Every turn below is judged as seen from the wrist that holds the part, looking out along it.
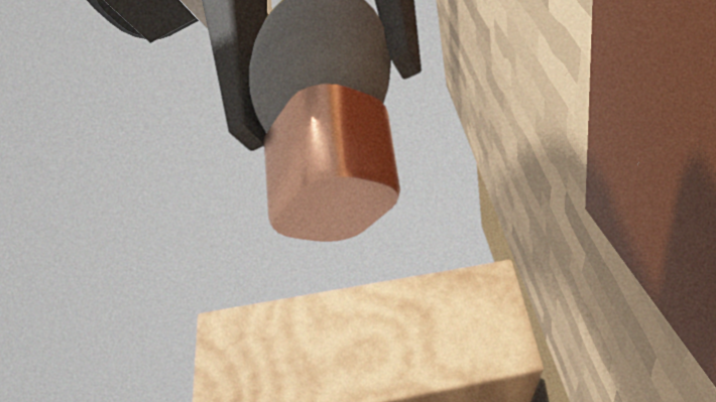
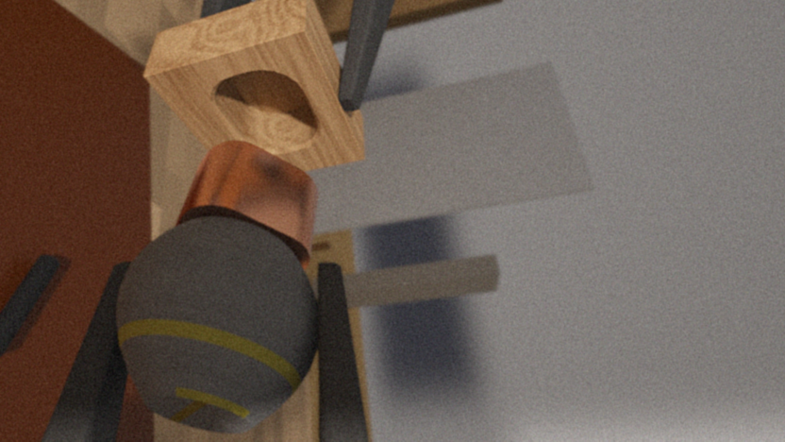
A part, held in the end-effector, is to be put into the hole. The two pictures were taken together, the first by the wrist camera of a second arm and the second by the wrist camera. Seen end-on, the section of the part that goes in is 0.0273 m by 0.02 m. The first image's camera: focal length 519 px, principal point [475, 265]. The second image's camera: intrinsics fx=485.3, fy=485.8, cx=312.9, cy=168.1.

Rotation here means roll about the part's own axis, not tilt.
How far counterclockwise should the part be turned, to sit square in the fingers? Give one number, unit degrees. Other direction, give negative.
32

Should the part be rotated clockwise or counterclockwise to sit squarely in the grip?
counterclockwise
